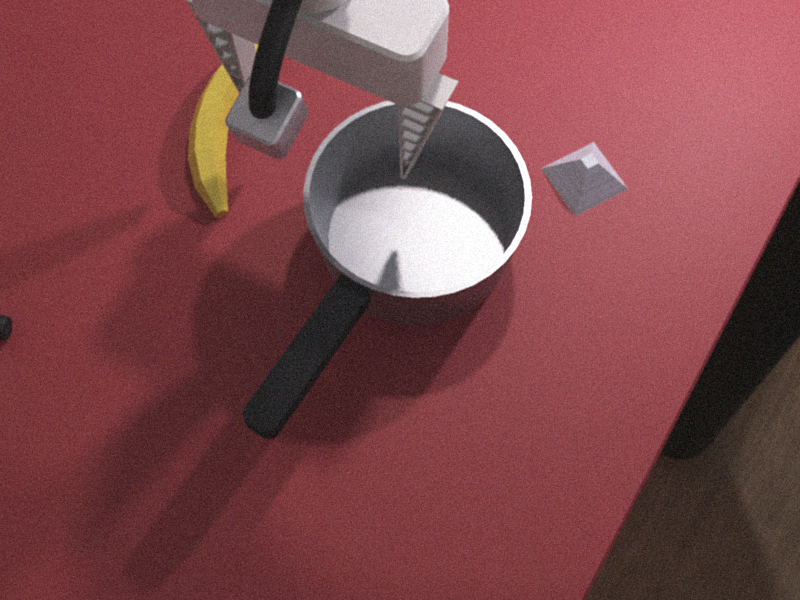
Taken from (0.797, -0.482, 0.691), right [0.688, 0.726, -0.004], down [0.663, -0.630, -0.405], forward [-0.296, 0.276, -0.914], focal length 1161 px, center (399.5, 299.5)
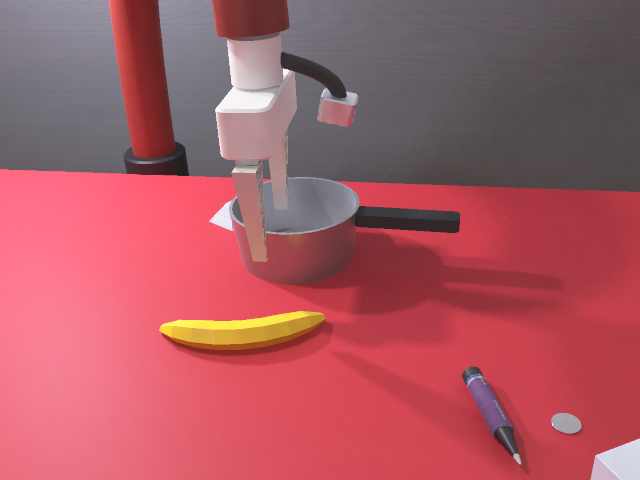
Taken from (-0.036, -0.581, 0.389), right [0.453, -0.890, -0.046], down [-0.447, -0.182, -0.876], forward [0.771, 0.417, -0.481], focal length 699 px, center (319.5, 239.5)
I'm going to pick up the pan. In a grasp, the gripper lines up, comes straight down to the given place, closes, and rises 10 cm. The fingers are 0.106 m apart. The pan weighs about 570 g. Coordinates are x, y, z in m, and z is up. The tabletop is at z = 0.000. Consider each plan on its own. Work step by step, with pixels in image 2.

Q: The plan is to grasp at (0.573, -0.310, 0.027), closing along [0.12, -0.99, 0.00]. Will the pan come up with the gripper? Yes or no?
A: Open fingertips: (320, 229) and (415, 241)
Their height above the table: 0.027 m
Way in: a finger hits the pan at (417, 212).
Answer: No

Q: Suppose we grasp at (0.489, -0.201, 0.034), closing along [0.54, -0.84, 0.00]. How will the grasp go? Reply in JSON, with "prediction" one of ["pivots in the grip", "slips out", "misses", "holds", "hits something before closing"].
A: Open fingertips: (189, 251) and (290, 242)
Their height above the table: 0.034 m
Way in: clear.
The fingers overlap it by 0.030 m from their tips.
Width at the pads: 0.015 m
Once gripped, the pads press on it about 15° from head-on.
Weight: about 570 g
Center of mass: (301, 235), 0.071 m horizontally from the middle of where it's gripped
That's more twist than the pads can resist.
Answer: {"prediction": "pivots in the grip"}
